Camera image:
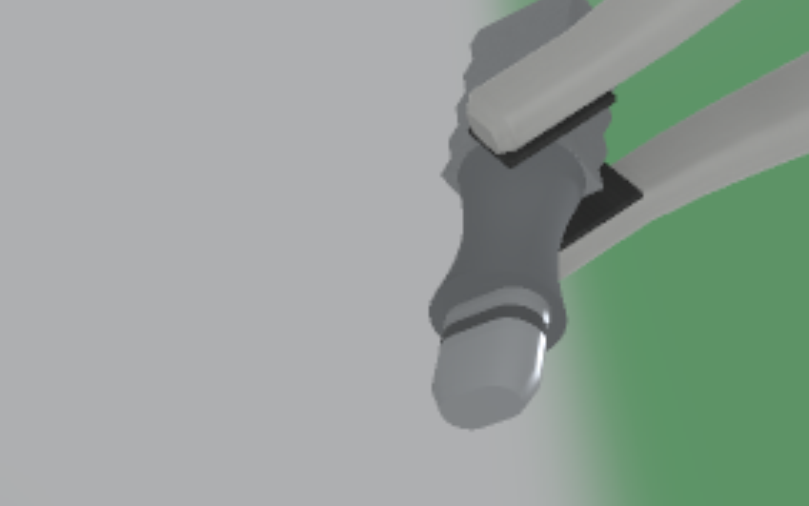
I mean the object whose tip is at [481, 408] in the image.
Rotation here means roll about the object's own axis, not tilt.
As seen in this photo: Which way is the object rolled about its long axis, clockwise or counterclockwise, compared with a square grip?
Counterclockwise
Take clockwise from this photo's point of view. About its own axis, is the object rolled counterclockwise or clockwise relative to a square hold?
Counterclockwise
